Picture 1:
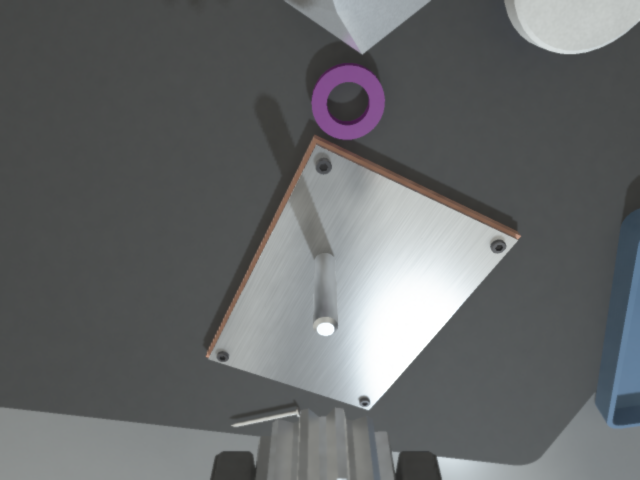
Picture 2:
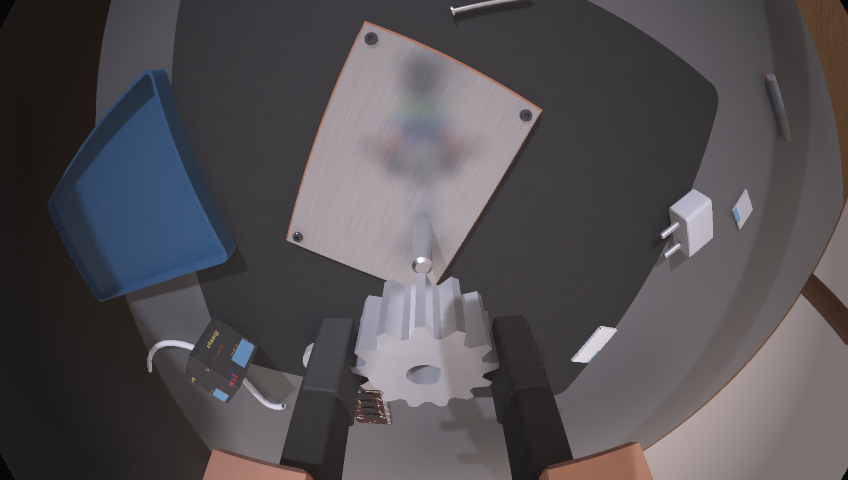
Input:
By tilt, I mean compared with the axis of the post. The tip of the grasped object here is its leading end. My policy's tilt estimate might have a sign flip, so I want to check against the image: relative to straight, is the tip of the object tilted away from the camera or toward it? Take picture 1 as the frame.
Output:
The tip is tilted away from the camera.

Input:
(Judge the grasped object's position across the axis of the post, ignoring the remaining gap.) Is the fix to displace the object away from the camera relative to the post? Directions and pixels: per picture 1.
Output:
No

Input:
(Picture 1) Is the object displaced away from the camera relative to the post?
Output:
Yes

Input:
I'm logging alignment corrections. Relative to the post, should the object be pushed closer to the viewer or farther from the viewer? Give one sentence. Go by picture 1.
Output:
It should be pushed closer to the viewer.
